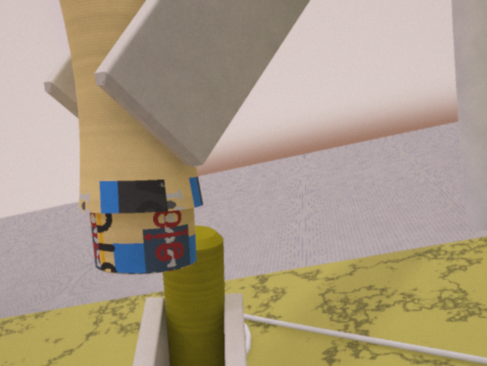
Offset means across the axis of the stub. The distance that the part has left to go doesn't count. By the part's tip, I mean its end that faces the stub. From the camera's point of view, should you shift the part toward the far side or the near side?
The far side

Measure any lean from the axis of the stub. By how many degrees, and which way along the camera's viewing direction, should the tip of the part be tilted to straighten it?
9.4° away from the camera

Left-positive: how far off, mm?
11 mm

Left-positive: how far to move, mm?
-11 mm

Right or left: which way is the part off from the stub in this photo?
It's off to the left.
